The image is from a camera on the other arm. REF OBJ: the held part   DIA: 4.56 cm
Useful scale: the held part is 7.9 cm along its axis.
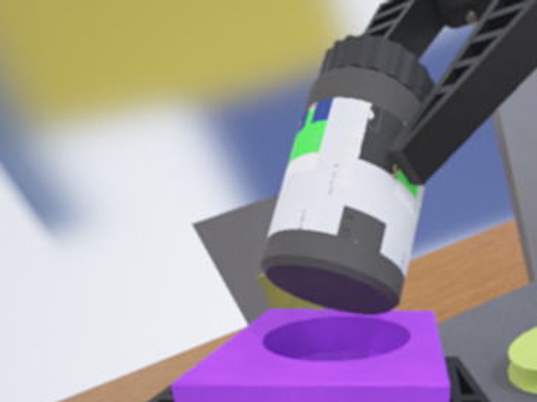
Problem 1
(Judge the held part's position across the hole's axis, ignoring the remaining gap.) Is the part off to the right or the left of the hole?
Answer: It's off to the left.
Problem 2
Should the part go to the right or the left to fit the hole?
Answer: It should go to the right.
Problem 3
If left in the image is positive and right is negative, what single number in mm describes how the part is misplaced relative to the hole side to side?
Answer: +1.8 mm
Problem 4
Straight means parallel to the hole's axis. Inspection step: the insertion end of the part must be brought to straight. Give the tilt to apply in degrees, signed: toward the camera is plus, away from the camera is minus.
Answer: -29.4°
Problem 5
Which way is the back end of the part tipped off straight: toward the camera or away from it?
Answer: The back end is tipped away from the camera.
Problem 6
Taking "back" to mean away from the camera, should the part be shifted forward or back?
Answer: back
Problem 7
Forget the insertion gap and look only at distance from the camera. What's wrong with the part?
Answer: Too close to the camera.
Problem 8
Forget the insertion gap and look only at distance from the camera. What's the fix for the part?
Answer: Move it away from the camera.
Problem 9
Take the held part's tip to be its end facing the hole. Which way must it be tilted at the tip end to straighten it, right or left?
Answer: right
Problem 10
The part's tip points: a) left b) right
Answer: a
